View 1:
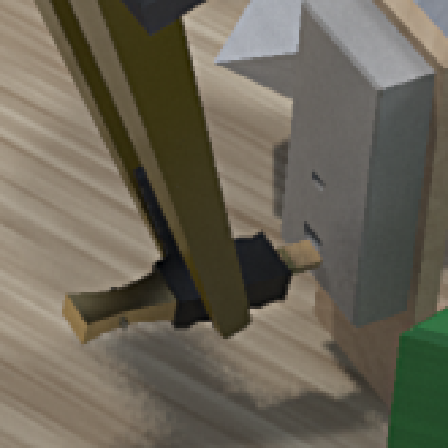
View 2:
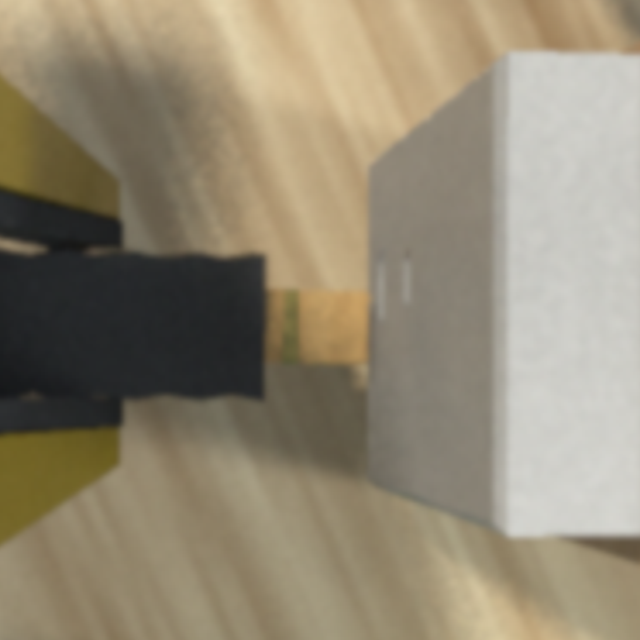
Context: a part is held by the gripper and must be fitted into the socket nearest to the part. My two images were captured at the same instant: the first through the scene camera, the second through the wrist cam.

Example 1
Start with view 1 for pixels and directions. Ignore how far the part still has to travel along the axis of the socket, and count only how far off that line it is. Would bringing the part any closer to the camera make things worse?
Yes

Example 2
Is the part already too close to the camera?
Yes

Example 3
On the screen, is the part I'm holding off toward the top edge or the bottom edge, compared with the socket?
bottom

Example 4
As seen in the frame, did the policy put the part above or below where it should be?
Below

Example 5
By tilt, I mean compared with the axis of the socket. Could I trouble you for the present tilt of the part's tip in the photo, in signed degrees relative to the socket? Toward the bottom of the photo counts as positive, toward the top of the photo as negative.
+3.2°

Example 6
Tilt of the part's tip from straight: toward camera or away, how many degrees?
Away, 3.0°

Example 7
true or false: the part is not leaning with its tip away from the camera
false
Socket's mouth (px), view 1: [312, 238]
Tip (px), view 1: [314, 255]
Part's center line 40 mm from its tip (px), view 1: [94, 314]
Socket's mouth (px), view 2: [381, 288]
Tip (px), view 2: [364, 326]
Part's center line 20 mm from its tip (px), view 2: [77, 323]
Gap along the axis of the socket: 1.0 mm
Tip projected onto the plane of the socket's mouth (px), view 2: [378, 327]
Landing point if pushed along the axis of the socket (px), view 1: [319, 253]

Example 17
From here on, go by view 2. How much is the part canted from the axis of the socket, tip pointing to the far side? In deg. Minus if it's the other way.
4.4

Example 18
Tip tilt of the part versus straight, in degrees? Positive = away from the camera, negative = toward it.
+4.4°
